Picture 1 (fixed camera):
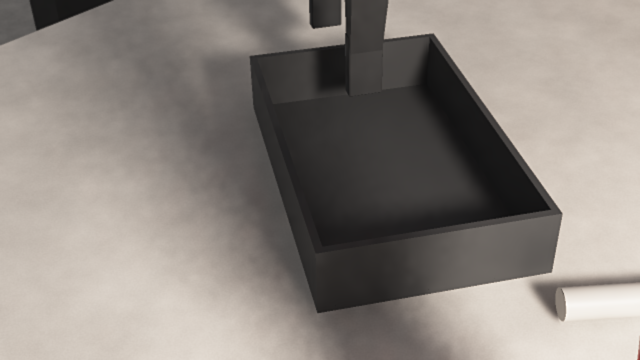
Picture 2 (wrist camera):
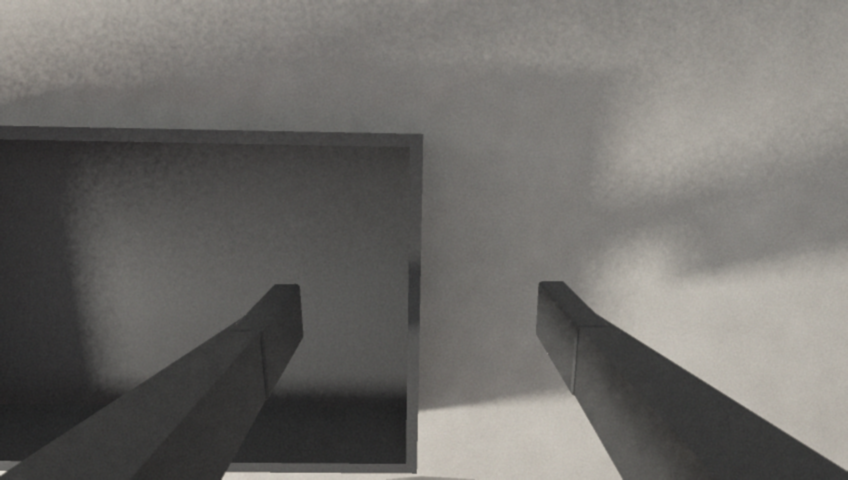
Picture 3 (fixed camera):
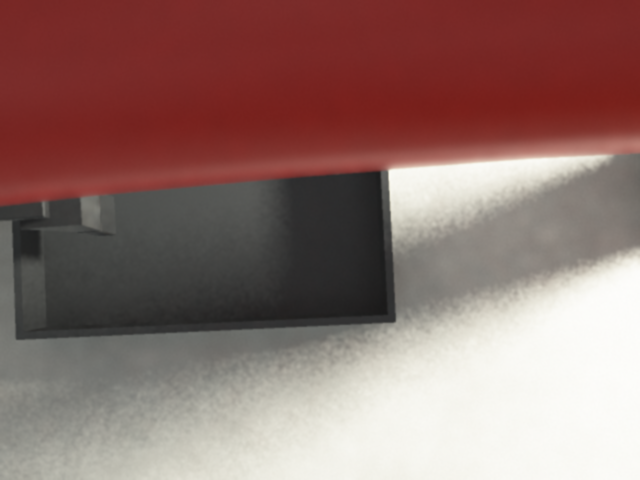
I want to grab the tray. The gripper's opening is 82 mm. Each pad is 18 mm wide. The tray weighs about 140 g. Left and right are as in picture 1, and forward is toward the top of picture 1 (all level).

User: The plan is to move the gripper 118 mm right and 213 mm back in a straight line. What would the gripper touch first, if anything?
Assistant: The tray
